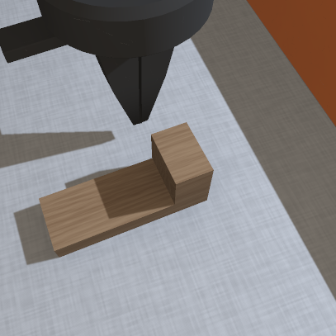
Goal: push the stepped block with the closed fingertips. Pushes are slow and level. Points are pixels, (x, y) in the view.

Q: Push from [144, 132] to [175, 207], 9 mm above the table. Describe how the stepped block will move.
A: It slides, and turns clockwise by about 40° (seen from above).
